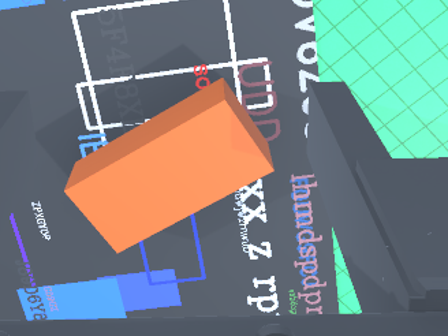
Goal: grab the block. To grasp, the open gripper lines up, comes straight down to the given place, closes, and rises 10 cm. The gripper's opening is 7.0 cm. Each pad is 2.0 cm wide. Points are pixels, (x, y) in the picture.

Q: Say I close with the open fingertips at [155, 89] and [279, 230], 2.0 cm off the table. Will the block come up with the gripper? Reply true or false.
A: false
